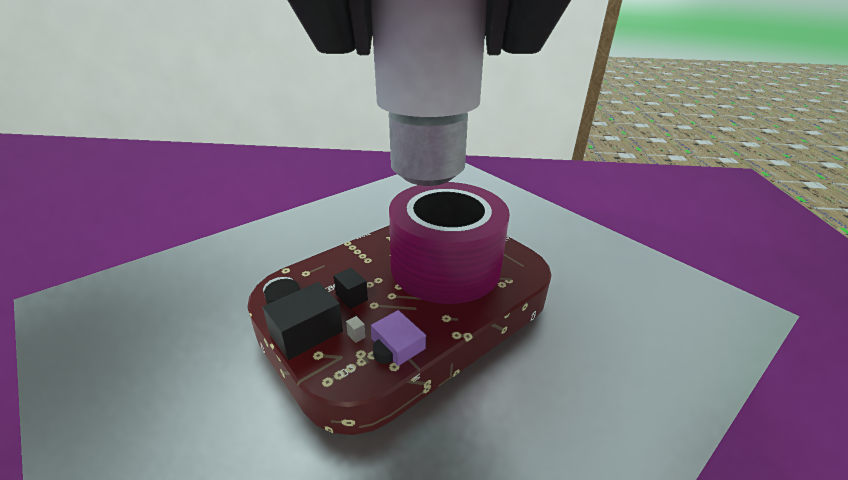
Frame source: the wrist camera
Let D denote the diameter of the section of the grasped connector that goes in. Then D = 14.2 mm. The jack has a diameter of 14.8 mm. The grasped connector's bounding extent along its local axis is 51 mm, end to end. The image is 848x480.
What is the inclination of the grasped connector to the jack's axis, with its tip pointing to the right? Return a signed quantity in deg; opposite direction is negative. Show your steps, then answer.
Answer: Tip at [428, 174]
20 mm back along its center line: [428, 64]
If it were straight, that would be at [431, 65]
The difference has a component of 2.6 px to the left
At about 5.97 px/mm, that's 2.6 / 5.97 = 0.4 mm
Its tail end leans asin(0.4 / 20) = 1° that way, so its tip points to the right
=> +1

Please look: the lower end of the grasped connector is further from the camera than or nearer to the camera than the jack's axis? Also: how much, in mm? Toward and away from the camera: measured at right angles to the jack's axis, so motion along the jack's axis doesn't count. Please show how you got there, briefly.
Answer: Tip at [428, 174], jack at [449, 208]
Gap along the axis ≈ 7.8 mm
Pushed straight in, it lands at [427, 209]
Its miss has a component of 1.9 px nearer to the camera
Scale that way ≈ 2.43 px/mm
Offset = 1.9 / 2.43 = 0.8 mm
=> 0.8 mm nearer
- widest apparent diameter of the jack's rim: 72 px
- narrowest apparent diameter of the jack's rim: 35 px
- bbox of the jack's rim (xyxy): [413, 191, 484, 227]
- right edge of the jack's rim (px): [485, 210]
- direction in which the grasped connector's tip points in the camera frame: [0.00, 0.83, 0.55]
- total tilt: 1°
